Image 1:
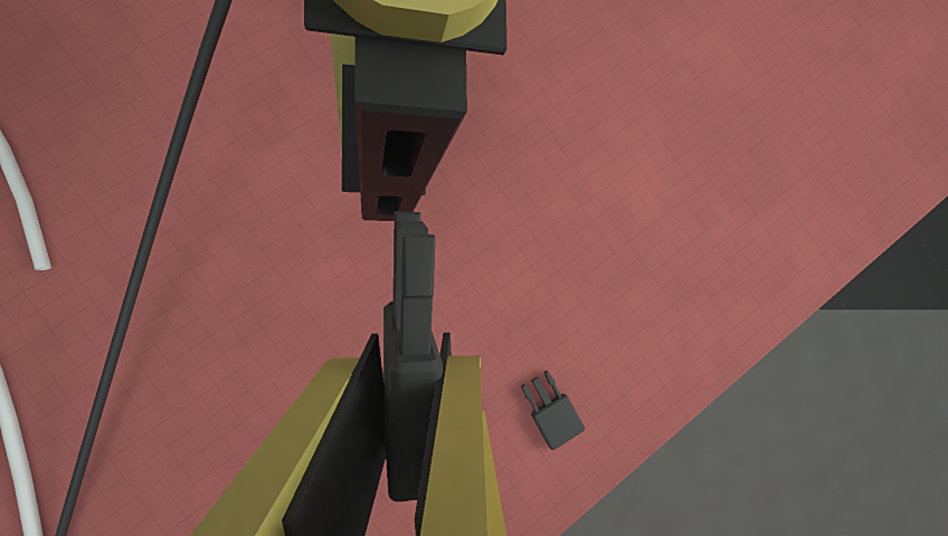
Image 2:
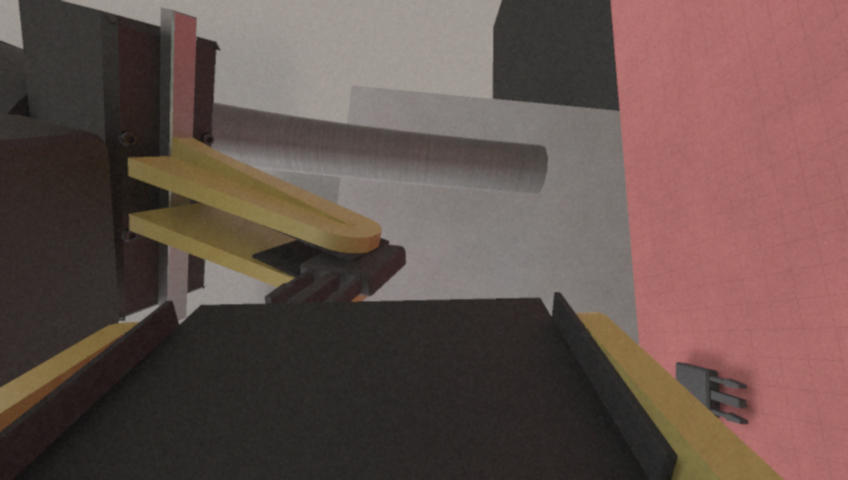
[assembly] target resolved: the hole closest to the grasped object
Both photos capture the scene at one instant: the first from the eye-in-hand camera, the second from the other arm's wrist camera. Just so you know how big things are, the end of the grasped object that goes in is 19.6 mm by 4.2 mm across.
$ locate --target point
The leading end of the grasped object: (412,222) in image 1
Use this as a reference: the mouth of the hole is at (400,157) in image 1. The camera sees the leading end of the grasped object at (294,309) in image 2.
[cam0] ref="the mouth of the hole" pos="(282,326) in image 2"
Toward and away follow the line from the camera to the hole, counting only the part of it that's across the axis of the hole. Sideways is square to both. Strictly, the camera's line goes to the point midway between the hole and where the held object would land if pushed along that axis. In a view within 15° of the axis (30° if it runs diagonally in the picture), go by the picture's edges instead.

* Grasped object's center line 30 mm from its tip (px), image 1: (407,401)
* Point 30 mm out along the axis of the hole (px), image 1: (401,363)
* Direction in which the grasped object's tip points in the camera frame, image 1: [0.07, -0.95, -0.30]
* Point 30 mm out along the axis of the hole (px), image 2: (318,268)
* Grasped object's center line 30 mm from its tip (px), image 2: (359,262)
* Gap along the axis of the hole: 9.8 mm
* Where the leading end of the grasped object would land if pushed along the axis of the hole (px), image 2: (280,333)
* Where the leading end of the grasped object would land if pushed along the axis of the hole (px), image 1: (411,156)
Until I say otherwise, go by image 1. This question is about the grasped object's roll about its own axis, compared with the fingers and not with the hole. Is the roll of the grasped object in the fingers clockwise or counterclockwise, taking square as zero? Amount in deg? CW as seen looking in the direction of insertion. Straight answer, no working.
Clockwise, 14.0°
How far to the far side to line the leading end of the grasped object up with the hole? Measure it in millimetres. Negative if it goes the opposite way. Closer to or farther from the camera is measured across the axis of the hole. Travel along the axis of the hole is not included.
0.6
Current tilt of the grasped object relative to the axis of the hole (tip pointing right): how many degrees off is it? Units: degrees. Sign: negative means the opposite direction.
1.6
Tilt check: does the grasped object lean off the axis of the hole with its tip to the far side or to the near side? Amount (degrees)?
Near side, 21.8°
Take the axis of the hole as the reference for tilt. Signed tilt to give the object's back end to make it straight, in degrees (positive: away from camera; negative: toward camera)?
-21.8°
